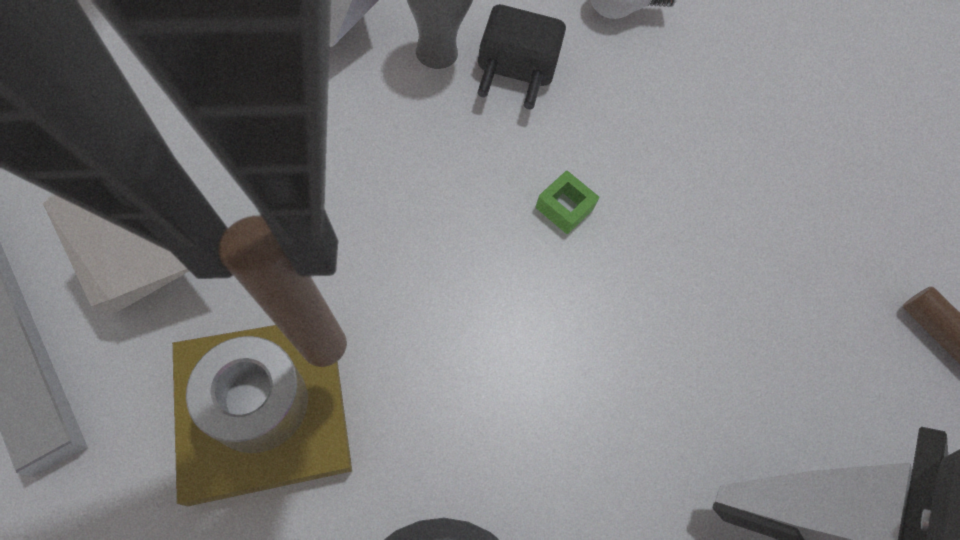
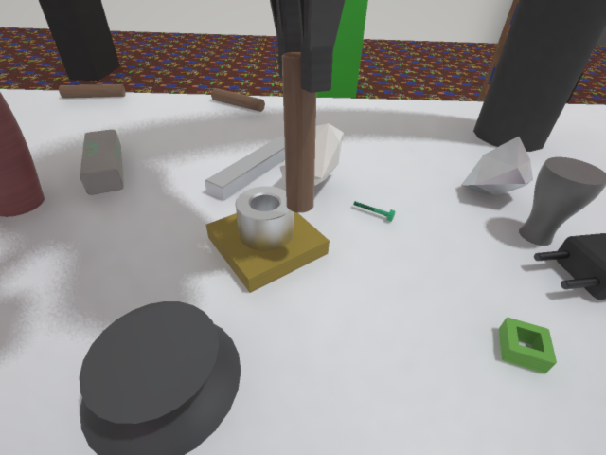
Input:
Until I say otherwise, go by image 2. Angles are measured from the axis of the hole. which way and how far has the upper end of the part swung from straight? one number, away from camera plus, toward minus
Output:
+4.8°
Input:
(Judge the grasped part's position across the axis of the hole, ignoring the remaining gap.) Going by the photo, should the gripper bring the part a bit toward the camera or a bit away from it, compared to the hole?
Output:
A bit away from the camera, 18 mm.
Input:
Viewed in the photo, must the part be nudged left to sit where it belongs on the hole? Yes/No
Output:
Yes
